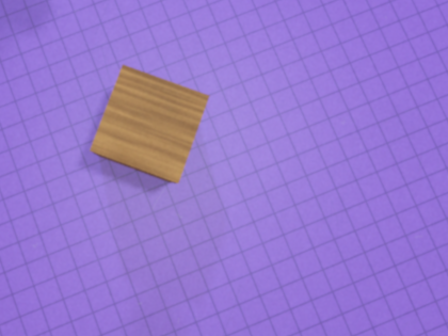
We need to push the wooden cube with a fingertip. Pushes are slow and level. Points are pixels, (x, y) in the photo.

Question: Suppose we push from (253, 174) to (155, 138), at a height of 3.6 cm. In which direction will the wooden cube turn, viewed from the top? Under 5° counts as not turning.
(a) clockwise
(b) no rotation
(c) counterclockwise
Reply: a
